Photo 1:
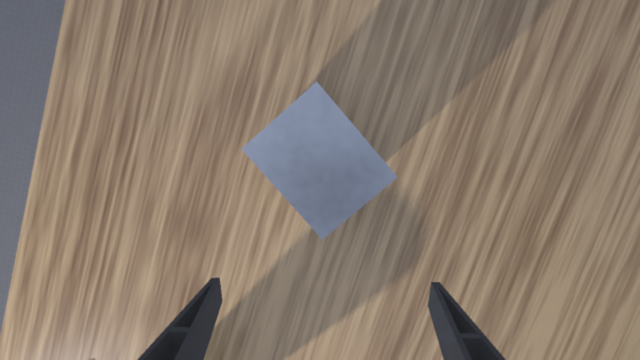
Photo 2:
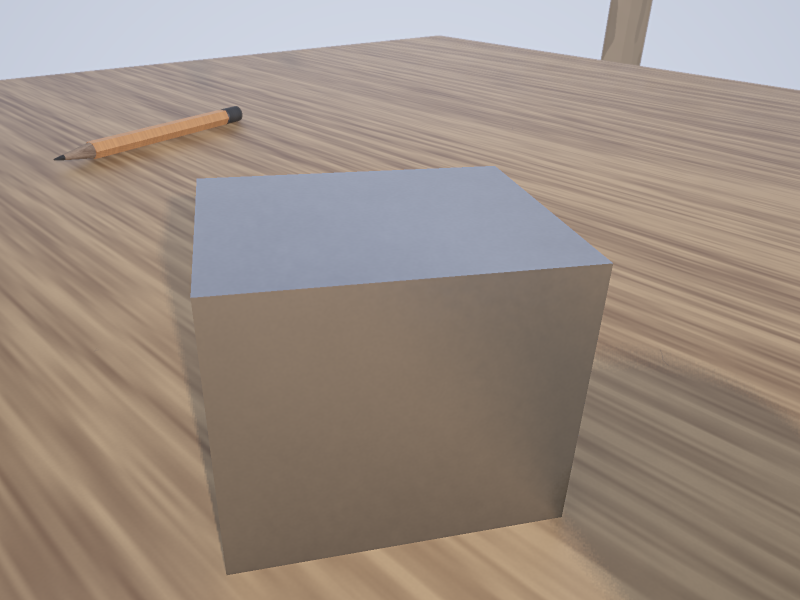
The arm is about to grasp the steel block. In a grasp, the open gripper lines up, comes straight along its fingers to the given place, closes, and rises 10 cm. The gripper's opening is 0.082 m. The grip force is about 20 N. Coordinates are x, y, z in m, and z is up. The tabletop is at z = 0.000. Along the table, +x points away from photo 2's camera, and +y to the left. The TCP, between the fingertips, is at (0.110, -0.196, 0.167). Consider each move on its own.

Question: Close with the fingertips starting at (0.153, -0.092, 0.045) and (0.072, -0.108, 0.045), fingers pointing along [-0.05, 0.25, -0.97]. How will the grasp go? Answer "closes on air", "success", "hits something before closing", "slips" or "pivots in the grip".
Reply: closes on air

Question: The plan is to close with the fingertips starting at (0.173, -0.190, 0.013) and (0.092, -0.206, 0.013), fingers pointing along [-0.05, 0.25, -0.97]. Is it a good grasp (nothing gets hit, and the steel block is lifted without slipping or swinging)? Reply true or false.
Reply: false

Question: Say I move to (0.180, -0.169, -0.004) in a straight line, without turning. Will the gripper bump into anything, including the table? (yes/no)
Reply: yes
